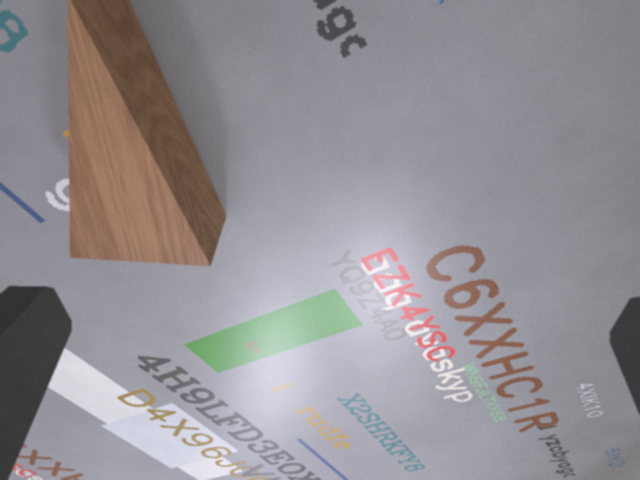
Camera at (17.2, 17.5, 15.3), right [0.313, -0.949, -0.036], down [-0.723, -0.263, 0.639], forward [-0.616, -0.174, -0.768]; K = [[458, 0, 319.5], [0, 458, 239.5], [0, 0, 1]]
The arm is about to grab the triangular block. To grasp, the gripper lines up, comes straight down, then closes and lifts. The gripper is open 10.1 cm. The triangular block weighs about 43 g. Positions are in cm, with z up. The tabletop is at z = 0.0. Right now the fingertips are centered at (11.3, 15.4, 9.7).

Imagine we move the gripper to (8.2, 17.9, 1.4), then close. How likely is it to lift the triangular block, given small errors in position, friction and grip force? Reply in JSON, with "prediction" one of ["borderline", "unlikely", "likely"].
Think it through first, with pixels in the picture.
Open fingertips: (102, 168) and (386, 170)
Their height above the table: 1.4 cm
Way in: a finger hits the triangular block at (69, 183).
Answer: {"prediction": "unlikely"}
